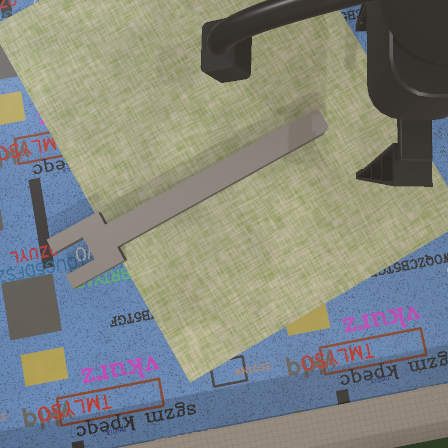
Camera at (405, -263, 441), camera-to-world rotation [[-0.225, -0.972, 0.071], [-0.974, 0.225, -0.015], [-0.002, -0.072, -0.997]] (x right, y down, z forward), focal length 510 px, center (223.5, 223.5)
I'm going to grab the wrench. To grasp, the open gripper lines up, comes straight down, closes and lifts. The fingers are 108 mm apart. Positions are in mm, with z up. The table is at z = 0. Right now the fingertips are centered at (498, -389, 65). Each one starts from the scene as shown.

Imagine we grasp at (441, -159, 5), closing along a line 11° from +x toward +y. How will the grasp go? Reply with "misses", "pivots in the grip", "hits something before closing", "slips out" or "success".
pivots in the grip

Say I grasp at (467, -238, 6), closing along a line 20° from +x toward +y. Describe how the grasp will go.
It's held firmly, and lifts cleanly.
